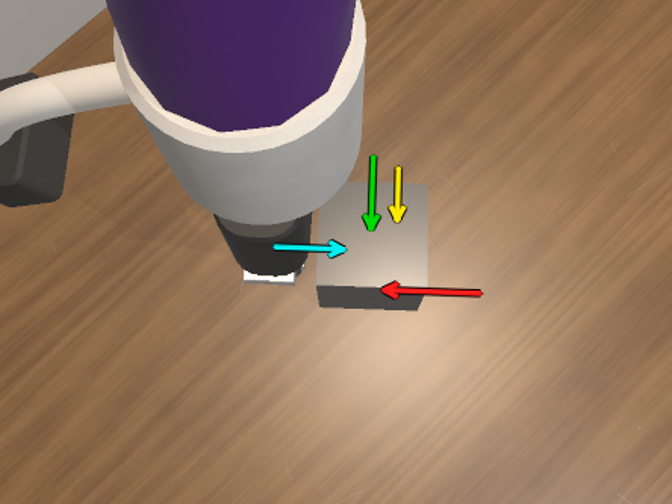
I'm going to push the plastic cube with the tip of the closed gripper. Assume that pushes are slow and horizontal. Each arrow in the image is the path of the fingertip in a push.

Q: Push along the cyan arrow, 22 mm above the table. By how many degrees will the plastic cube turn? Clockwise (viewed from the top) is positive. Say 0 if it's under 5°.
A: 0
